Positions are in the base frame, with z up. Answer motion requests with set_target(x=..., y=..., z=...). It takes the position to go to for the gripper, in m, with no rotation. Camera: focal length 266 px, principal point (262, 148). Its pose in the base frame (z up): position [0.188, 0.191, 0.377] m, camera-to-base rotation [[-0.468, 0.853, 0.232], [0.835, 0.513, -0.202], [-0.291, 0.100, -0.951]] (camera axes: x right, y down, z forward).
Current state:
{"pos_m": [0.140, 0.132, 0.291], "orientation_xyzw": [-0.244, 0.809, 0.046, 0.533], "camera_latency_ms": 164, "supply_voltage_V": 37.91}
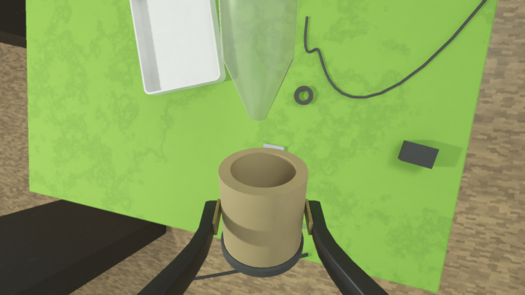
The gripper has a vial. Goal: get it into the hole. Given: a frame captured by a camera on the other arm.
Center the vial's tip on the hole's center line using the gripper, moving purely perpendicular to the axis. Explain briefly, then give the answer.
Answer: Now at [0.140, 0.132, 0.291]
Move by [0.000, 0.005, 0.005]
x: 0.140 + 0.000 = 0.140
y: 0.132 + 0.005 = 0.137
z: 0.291 + 0.005 = 0.296
Answer: set_target(x=0.140, y=0.137, z=0.296)
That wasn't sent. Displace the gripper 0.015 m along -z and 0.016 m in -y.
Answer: set_target(x=0.140, y=0.116, z=0.276)
